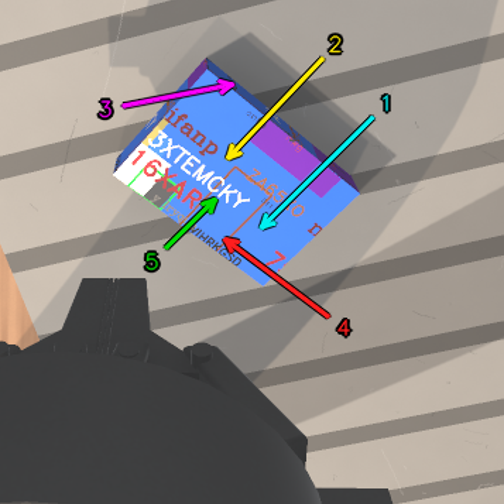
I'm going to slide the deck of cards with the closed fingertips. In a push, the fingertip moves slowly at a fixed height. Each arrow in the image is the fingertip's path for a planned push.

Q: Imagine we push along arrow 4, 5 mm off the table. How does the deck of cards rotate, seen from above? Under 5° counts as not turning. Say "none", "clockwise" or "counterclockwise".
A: clockwise
